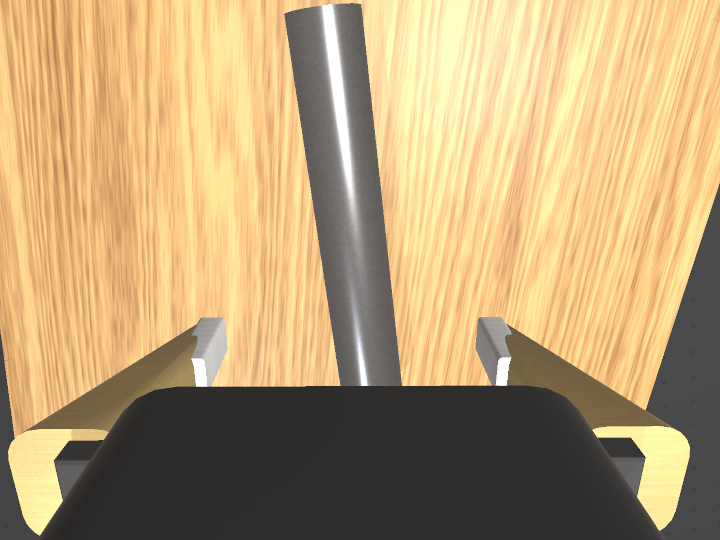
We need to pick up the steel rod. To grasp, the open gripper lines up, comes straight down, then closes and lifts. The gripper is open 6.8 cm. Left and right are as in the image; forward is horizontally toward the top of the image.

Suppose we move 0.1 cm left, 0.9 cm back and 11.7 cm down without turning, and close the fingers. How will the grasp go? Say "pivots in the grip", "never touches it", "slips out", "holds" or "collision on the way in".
slips out

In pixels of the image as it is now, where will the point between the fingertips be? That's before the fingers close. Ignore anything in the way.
(349, 239)

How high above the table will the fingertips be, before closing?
2.8 cm

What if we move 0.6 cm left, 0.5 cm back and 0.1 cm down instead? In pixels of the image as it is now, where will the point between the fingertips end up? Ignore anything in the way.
(330, 350)

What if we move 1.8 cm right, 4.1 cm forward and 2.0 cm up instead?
(433, 201)

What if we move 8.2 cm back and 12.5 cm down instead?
(352, 366)

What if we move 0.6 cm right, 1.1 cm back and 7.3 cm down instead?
(366, 277)
